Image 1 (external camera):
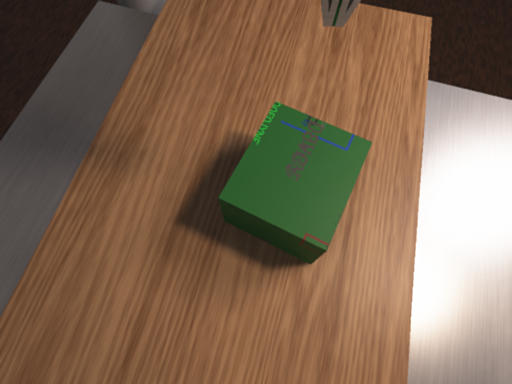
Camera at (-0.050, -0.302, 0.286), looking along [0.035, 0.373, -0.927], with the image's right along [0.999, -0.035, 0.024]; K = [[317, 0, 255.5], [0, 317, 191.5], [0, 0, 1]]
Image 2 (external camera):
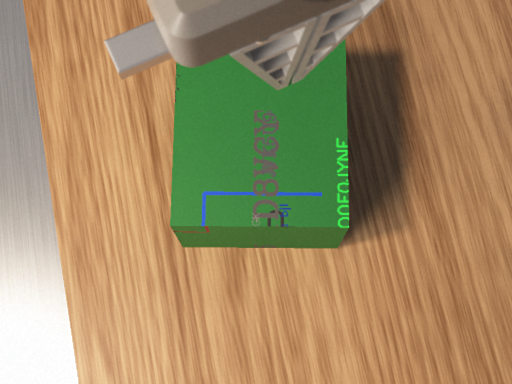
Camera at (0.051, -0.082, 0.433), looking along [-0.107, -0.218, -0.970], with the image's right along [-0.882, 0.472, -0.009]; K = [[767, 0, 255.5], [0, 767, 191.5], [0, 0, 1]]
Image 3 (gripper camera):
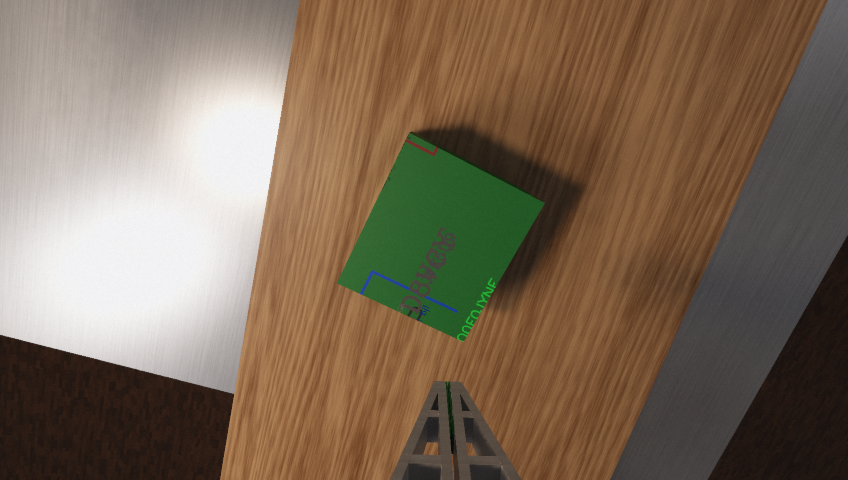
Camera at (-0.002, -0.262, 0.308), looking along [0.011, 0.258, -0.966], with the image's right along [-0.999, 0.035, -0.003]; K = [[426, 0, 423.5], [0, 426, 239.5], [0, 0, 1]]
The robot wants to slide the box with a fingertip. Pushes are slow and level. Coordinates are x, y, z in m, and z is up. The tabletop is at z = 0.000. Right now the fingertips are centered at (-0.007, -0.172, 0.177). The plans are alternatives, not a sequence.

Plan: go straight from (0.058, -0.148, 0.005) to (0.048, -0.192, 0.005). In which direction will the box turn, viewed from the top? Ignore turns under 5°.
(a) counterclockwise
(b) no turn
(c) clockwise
c

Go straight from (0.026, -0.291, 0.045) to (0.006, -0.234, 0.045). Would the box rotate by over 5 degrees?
Yes.

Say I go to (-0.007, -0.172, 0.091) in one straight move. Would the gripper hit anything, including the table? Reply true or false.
false

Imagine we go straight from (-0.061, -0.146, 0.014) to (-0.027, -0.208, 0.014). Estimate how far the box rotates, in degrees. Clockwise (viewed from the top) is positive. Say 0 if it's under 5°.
-21

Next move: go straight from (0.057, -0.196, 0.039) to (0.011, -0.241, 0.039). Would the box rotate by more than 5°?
Yes

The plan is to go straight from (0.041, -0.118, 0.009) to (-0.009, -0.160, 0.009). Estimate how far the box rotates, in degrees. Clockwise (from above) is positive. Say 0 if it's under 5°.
-22

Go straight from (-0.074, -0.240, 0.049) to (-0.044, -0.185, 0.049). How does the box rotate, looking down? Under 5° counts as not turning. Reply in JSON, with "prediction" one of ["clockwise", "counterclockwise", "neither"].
{"prediction": "clockwise"}

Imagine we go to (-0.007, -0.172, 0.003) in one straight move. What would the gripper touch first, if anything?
The box

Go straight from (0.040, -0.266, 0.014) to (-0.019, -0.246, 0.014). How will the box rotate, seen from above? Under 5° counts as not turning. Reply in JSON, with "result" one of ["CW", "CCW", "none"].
{"result": "CW"}

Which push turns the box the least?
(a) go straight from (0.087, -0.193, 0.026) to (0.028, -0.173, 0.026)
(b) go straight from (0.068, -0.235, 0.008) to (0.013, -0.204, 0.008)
(b)
